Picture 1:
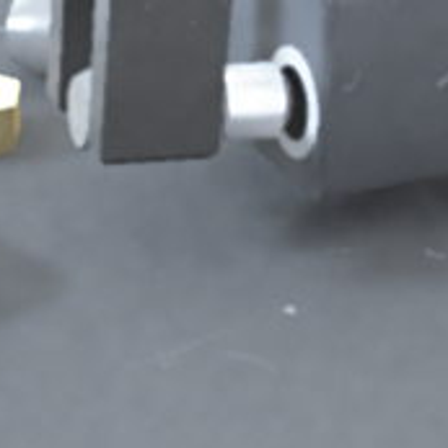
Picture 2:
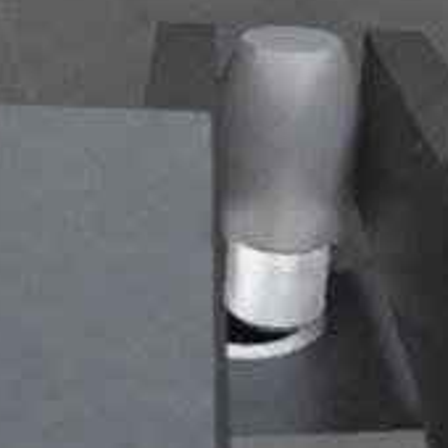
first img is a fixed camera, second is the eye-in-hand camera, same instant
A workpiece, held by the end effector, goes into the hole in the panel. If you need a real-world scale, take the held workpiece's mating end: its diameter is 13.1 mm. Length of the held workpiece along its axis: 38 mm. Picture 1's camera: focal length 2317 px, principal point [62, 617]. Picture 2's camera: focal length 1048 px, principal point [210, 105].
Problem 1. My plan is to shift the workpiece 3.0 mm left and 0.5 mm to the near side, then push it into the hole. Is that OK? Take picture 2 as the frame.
Not yet. Tilt the workpiece's back end 5 degrees left and 3 degrees to the far side, pivoting on its tip. Then make that move, and slide it straight in.
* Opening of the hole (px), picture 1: [292, 102]
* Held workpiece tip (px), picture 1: [281, 99]
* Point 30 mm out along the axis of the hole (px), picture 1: [136, 127]
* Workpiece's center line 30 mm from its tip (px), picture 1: [121, 109]
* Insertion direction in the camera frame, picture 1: [0.93, -0.21, 0.30]
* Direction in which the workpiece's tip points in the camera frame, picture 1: [0.96, -0.11, 0.26]
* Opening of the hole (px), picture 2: [251, 320]
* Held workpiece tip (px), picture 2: [273, 313]
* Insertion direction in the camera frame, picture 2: [0.06, 0.96, 0.27]
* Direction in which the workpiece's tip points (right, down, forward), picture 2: [-0.04, 0.94, 0.33]
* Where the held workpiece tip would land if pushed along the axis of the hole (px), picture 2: [273, 318]
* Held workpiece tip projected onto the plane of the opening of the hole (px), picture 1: [284, 99]
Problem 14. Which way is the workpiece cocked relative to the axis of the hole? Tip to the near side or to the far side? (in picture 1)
Near side
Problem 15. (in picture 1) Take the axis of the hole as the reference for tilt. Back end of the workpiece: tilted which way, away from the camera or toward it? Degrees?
Away from the camera, 4°
